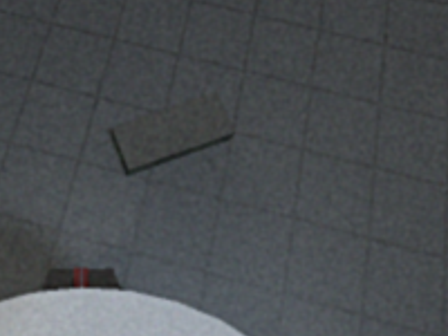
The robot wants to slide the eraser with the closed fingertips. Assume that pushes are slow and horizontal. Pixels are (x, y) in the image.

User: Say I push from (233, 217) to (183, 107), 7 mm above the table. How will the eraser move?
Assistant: It slides, and turns counterclockwise by about 35° (seen from above).

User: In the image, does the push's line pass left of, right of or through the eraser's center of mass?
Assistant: Right of it

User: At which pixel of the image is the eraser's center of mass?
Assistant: (172, 133)
